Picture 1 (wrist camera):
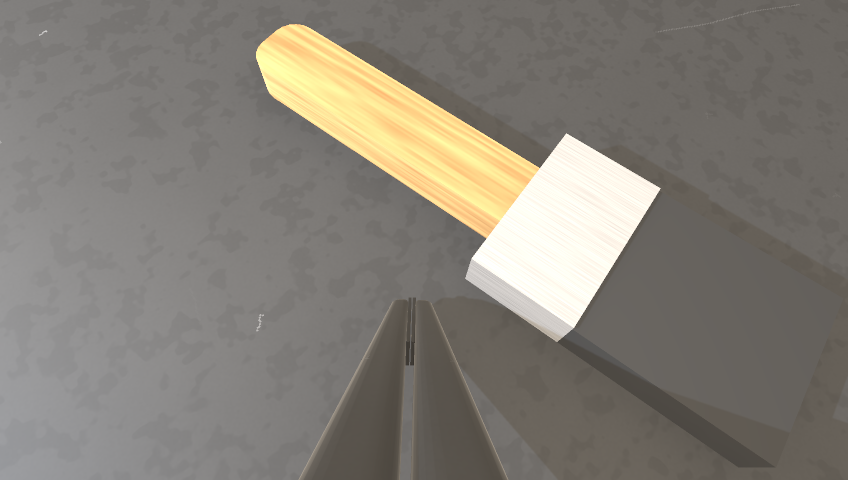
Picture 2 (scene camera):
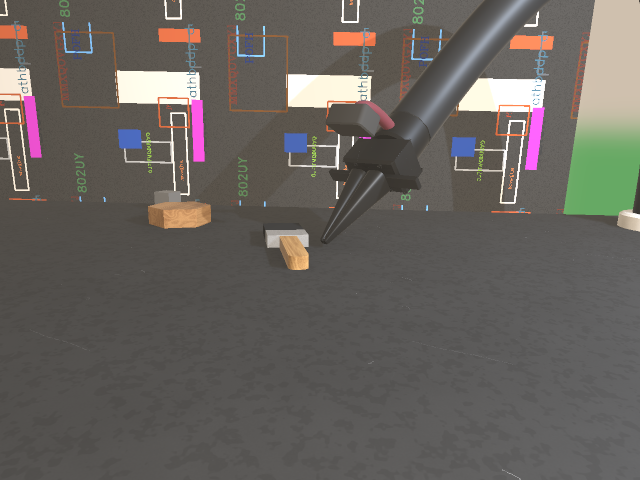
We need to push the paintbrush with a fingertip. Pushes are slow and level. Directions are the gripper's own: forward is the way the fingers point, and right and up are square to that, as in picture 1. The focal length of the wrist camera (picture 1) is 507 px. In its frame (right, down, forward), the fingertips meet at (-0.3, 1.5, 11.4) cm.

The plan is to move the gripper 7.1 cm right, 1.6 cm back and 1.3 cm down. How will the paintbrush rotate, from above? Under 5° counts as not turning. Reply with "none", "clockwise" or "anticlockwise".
anticlockwise
